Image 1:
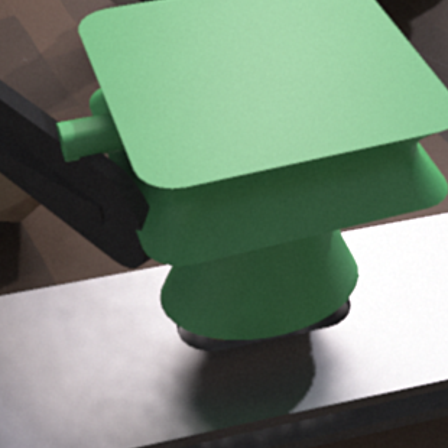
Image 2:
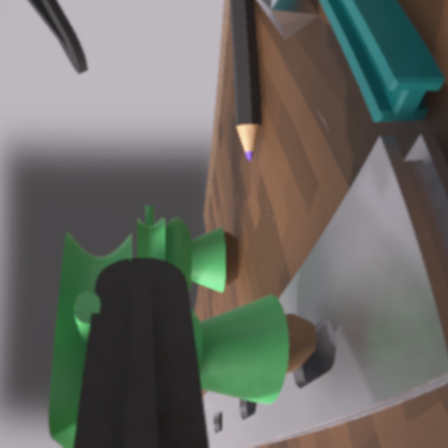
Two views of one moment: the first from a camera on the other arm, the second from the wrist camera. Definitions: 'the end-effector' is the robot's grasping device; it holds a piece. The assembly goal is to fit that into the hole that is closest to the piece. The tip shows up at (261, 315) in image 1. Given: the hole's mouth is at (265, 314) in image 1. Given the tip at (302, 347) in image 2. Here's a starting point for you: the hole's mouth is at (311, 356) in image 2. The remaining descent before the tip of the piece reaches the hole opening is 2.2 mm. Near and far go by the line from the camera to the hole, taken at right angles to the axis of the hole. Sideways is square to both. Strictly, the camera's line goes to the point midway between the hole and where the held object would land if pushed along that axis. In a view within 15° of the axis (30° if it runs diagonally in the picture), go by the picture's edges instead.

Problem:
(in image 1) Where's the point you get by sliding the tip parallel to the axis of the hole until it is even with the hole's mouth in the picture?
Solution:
(261, 323)
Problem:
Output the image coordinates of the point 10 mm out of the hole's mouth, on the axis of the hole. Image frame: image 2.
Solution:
(266, 361)
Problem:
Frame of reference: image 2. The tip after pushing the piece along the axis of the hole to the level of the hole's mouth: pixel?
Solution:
(311, 346)
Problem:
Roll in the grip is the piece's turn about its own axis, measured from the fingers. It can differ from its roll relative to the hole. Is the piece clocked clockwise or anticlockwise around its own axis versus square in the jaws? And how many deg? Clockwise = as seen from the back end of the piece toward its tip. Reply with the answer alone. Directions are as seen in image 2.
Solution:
clockwise, 26°
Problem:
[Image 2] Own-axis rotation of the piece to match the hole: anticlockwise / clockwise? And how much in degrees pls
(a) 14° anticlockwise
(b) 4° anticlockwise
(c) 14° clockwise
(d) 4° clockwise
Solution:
d
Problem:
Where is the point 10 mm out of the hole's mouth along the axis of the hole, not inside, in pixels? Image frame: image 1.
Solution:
(265, 271)
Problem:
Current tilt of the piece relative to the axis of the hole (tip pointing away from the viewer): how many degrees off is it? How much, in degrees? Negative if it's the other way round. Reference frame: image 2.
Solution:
0
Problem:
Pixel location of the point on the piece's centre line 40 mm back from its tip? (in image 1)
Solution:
(261, 117)
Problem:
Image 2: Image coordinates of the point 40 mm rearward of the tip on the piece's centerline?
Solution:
(111, 356)
